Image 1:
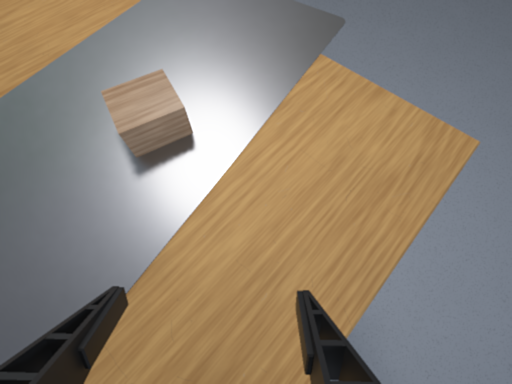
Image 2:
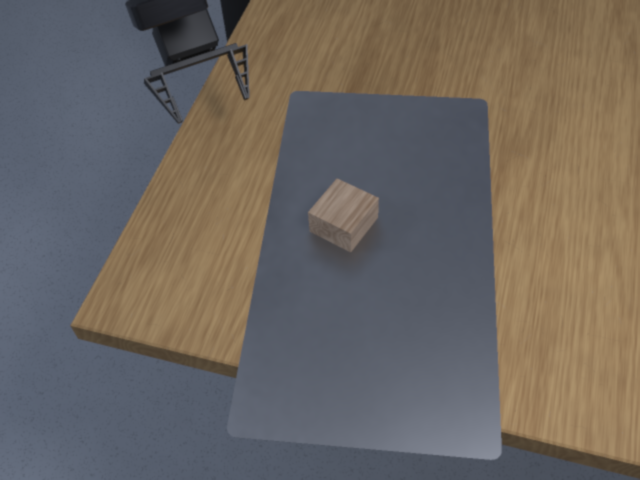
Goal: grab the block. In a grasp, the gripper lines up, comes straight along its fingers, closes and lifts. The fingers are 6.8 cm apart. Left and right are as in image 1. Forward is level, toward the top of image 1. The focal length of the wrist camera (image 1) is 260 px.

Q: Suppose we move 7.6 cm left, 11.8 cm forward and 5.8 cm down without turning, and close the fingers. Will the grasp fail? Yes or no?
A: Yes

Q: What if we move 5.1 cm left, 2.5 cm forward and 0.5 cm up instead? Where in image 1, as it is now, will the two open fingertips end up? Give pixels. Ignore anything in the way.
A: [17, 233] and [174, 236]

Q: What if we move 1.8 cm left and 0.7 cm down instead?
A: [93, 296] and [251, 300]
